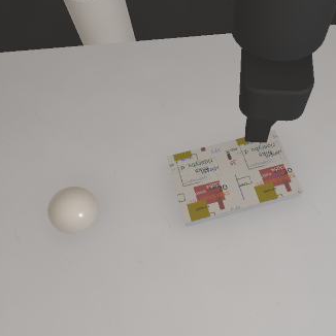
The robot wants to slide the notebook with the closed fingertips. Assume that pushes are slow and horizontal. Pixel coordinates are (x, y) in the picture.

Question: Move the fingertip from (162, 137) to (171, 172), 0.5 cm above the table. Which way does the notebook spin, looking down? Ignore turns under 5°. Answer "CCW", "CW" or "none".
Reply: CCW

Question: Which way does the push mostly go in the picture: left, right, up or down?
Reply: down
